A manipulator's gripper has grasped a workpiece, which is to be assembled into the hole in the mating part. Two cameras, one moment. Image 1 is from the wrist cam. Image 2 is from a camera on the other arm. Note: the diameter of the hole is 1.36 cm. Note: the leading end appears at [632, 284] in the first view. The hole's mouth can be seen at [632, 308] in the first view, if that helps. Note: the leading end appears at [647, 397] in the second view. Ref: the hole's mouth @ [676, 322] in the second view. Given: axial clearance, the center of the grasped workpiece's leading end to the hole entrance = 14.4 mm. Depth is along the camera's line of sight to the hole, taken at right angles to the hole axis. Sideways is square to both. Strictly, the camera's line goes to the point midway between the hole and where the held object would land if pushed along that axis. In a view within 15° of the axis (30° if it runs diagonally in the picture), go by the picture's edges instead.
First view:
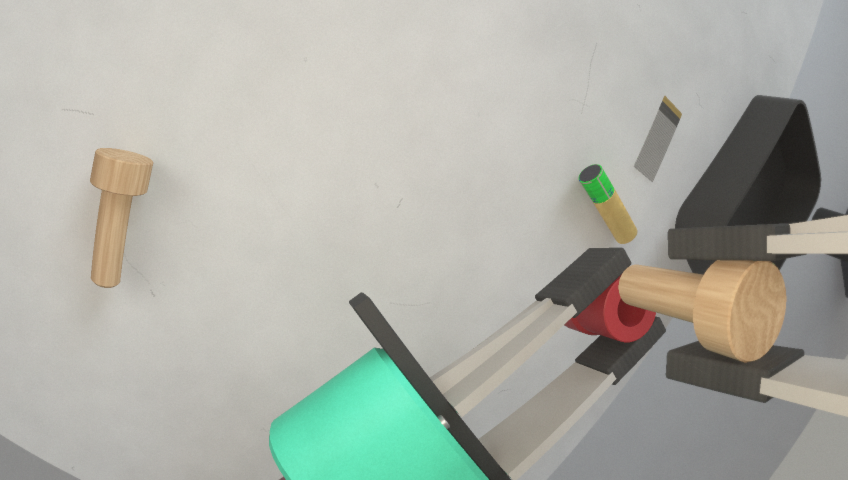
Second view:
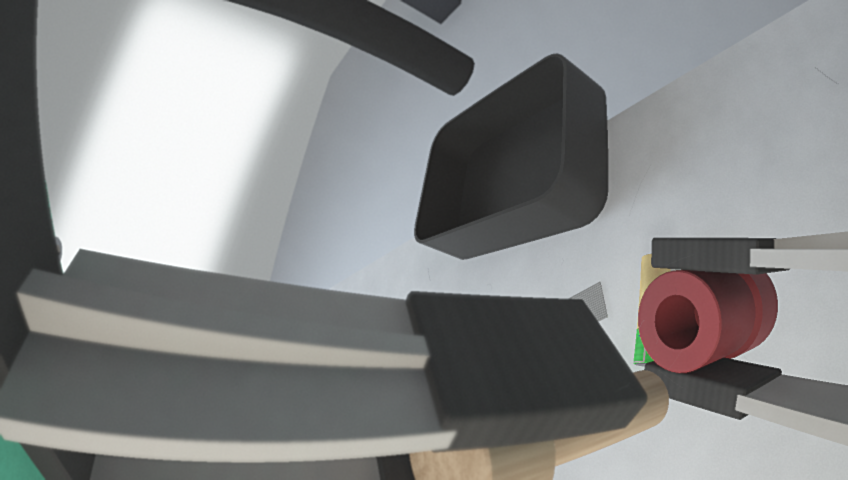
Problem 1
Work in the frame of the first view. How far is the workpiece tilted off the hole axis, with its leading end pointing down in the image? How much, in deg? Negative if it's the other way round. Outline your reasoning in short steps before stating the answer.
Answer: Leading end at [632, 284]
50 mm back along its center line: [750, 309]
If it were straight, that would be at [751, 299]
The difference has a component of 10.9 px down in the image
At about 4.2 px/mm, that's 10.9 / 4.2 = 2.6 mm
Its back end leans asin(2.6 / 50) = 3° that way, so its leading end points up in the image
Answer: -3
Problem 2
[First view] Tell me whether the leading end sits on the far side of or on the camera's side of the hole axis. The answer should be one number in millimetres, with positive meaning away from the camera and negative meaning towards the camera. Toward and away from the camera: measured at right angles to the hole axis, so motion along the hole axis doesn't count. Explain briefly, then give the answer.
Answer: The first view: leading end at [632, 284], hole at [632, 308]
The second view: leading end at [647, 397], hole at [676, 322]
Let g be the gap along the axis, d the offset away from the first view's camera, and s the offset downward in the first view
s ≈ -8.2 mm
In the first view it looks -1.6 mm out along the axis: 0.62 g + 0.78 d + 0.03 s = -1.6
In the second view it looks 15.4 mm across the axis (down is positive): -0.91 d - 0.42 s = 15.4
Solving: g = 14.3 mm, d = -13.1 mm
Answer: -13.1
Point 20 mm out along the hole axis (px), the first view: [667, 315]
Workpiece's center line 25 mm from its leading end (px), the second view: [573, 423]
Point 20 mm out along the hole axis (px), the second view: [627, 334]
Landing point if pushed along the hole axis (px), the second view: [680, 383]
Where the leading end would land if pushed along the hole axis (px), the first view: [608, 281]
